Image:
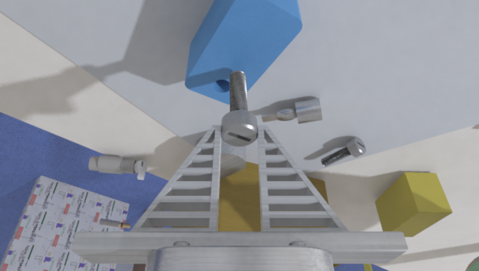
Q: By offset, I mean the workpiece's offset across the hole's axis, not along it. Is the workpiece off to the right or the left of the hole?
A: It's off to the right.
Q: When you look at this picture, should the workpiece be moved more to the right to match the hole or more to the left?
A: left
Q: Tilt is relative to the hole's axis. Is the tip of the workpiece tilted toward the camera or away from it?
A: away
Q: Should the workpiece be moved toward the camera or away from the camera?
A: away from the camera
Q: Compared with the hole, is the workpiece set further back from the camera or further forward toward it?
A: Further forward
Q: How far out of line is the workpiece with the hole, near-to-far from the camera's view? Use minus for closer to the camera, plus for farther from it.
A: -11.2 mm
